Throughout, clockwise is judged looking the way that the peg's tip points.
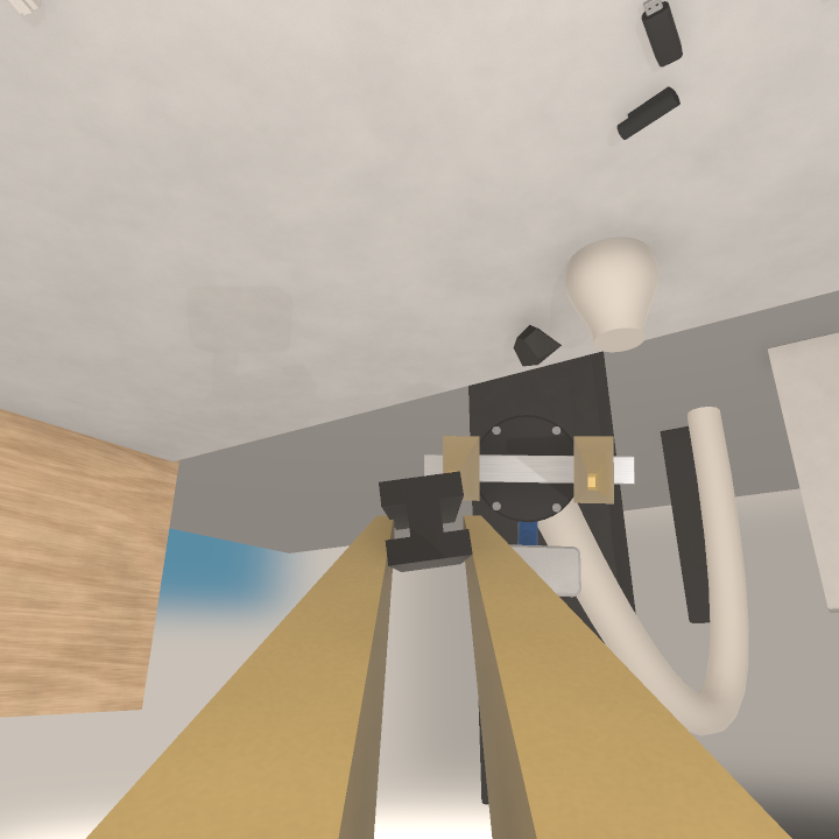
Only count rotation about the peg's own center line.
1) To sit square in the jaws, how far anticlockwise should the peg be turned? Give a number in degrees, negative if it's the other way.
-7

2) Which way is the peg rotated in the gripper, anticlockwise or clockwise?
Anticlockwise
